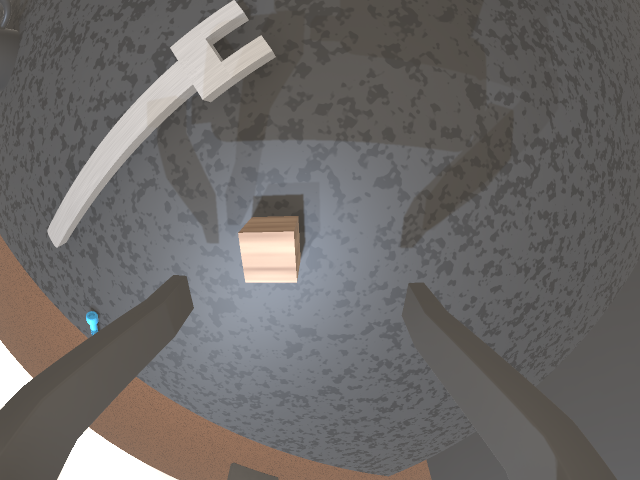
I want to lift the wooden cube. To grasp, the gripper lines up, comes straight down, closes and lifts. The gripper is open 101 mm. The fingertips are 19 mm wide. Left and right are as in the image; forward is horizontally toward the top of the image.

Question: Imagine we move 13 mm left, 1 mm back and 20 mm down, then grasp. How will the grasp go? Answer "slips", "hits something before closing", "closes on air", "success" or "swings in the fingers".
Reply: success

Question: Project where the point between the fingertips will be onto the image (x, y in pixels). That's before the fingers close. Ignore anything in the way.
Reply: (273, 279)
